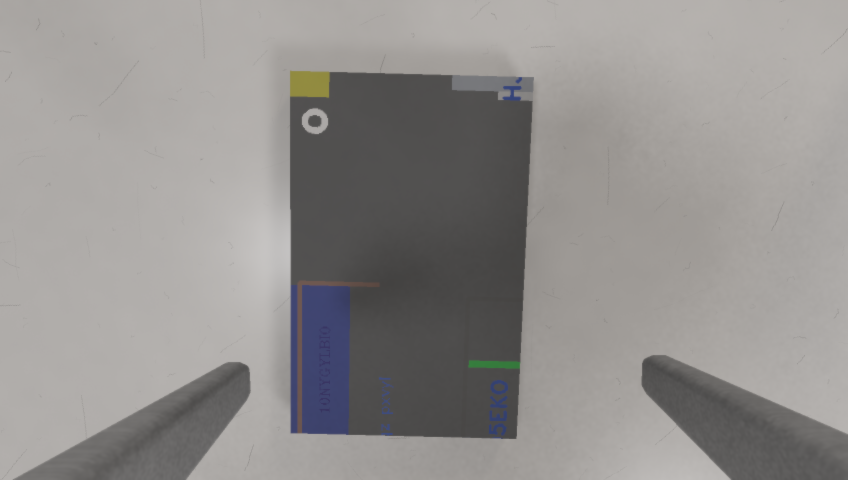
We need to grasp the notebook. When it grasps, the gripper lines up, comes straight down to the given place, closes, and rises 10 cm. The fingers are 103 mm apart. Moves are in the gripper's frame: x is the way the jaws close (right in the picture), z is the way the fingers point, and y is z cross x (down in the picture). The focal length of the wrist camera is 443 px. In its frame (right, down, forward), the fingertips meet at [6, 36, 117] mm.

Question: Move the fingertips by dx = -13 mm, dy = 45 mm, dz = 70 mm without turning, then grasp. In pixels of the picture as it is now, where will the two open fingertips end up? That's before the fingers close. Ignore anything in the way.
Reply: [289, 417] and [529, 413]

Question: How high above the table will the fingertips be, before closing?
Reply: 8 mm

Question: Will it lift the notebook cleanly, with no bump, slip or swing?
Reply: Yes
